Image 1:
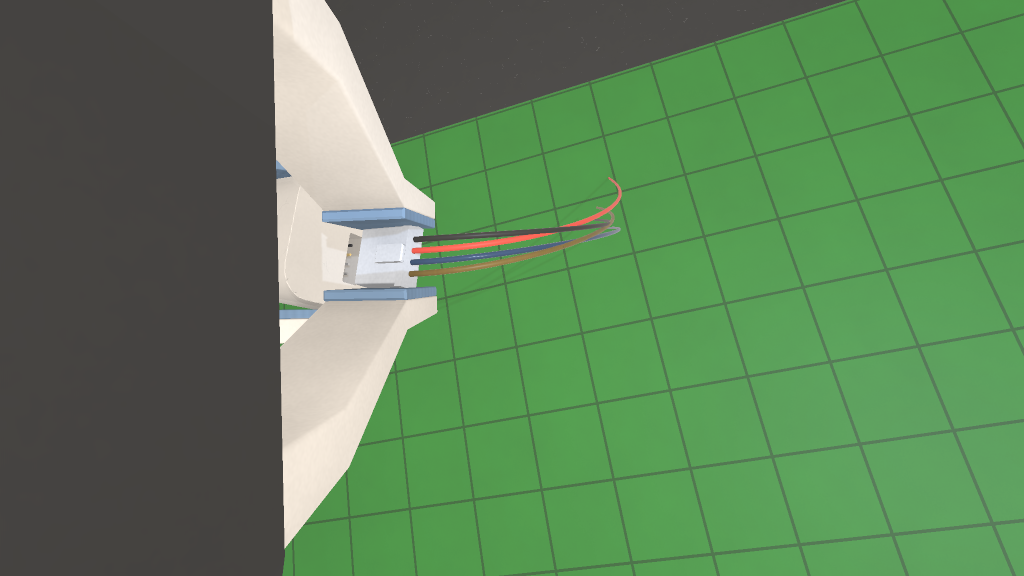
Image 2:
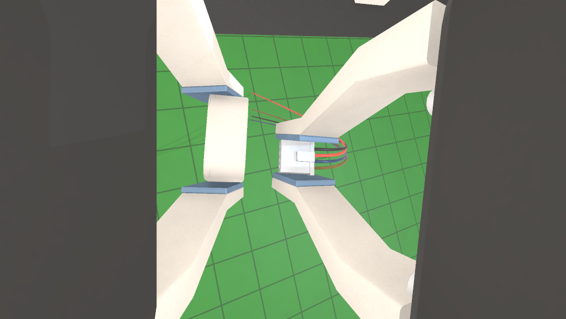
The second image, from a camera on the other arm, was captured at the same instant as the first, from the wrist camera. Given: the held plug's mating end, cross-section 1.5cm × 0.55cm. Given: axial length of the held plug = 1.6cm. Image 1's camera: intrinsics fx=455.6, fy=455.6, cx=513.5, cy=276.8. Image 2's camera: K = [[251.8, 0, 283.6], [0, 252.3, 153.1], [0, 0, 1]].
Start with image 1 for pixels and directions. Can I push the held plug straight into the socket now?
No. Move the held plug 11.6 mm to the far side. Then push it straight in.

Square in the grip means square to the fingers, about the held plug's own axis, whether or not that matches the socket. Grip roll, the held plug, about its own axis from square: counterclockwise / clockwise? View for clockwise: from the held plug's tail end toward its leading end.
Clockwise

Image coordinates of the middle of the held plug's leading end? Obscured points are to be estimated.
[365, 258]

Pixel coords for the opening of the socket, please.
[353, 259]

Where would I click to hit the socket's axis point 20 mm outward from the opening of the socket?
[405, 256]

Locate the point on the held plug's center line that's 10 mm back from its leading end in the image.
[395, 257]

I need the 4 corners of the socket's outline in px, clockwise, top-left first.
[350, 232], [363, 238], [356, 285], [342, 281]

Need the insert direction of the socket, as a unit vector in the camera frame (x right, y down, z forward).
[-0.90, 0.02, 0.43]

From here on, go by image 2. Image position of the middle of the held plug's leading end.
[279, 156]

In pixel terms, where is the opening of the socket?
[243, 151]

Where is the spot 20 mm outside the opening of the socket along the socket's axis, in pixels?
[283, 153]

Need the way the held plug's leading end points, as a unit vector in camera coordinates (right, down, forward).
[-0.98, -0.06, -0.20]

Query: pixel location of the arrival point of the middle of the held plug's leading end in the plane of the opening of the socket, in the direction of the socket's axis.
[244, 154]

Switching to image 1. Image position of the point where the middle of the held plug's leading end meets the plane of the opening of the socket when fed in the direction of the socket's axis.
[322, 260]

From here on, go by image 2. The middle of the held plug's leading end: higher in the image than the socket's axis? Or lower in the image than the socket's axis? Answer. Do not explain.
Lower

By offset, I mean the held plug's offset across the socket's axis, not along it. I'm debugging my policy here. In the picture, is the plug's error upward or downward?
Downward
